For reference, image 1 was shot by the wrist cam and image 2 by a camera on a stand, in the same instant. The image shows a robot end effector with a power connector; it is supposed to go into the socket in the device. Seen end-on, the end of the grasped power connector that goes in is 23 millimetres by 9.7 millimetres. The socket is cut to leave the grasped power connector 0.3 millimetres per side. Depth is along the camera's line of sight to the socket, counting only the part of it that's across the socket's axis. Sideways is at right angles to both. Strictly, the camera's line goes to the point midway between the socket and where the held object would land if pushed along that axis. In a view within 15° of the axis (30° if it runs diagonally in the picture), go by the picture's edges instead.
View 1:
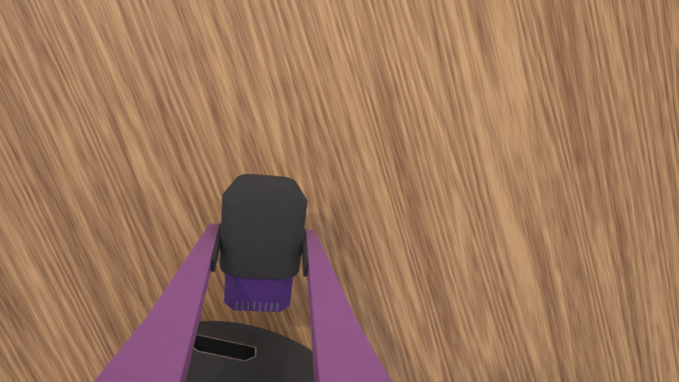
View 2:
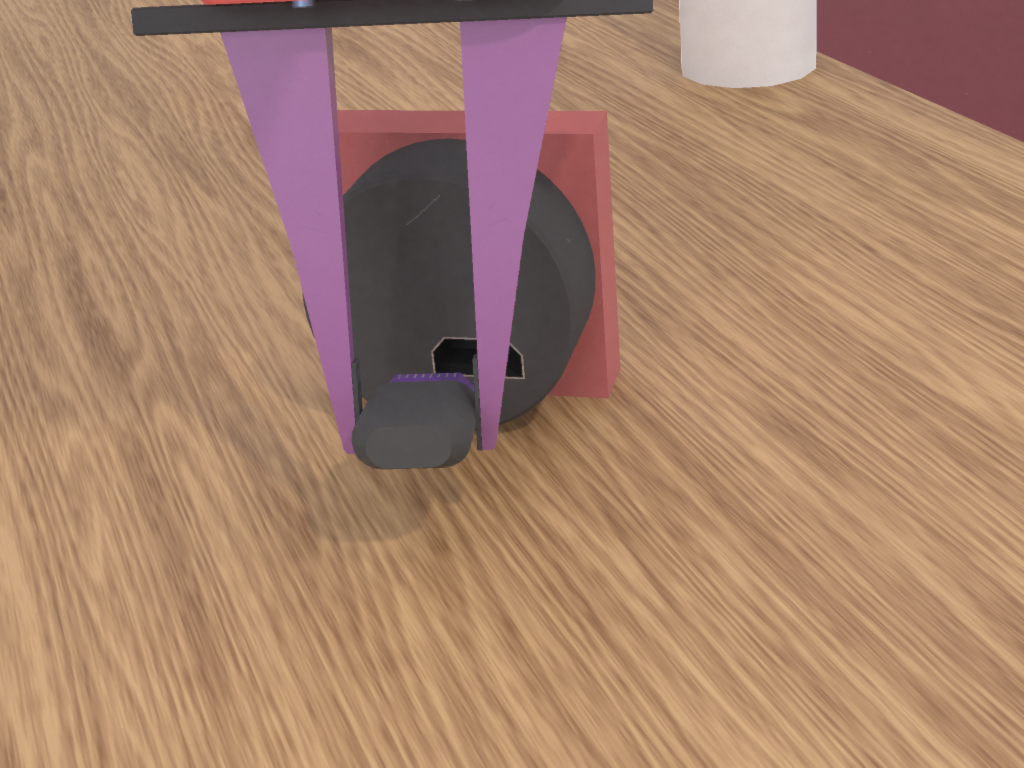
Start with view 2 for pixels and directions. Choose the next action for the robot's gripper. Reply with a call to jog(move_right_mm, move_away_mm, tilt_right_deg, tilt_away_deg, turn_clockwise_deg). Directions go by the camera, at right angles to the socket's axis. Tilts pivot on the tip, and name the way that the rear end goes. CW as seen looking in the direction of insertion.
jog(6.0, -3.7, -3, 18, 0)
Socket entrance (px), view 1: [222, 348]
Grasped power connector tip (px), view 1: [257, 302]
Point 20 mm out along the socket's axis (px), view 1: [238, 296]
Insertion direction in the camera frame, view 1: [-0.31, 0.94, 0.14]
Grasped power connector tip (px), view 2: [429, 392]
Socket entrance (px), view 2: [477, 357]
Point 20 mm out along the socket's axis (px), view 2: [455, 394]
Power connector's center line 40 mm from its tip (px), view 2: [411, 438]
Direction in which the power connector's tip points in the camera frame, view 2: [0.04, -0.25, 0.97]
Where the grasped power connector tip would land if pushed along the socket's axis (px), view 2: [450, 356]
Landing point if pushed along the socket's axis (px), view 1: [241, 352]

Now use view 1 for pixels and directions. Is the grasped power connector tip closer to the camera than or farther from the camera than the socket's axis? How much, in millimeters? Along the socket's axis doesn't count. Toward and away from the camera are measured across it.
Farther, 0.7 mm

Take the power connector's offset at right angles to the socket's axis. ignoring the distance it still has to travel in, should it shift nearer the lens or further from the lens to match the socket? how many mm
nearer the lens, 0.7 mm
